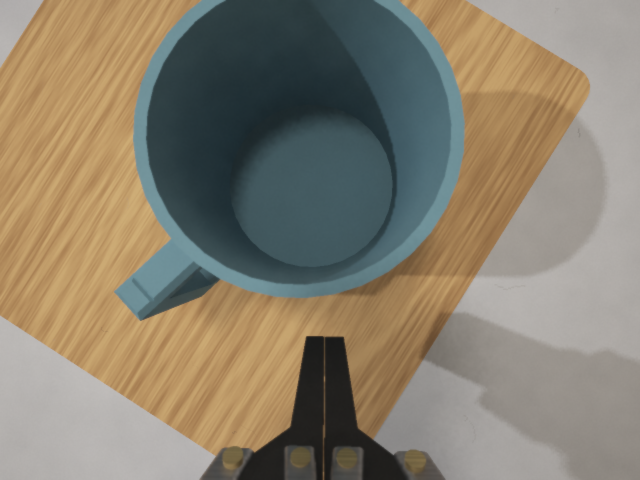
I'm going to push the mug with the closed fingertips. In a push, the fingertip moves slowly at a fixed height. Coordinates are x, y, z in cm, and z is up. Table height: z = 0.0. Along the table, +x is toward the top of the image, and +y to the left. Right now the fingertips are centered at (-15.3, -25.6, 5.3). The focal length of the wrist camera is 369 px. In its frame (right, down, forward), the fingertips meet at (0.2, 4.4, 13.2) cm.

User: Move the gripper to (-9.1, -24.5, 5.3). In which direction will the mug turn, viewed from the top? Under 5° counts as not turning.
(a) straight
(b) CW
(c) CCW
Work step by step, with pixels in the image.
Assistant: The push goes from (324, 364) to (293, 191).
In the image, it goes mostly up.
The center of mass is at (296, 181). Projected to the push's height, it's at (293, 173).
The push's line passes through the center of mass.
Pushing up, through the center of mass, slides it with almost no turn.
Answer: a

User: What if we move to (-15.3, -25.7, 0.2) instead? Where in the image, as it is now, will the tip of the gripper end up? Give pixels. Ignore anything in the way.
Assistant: (325, 331)
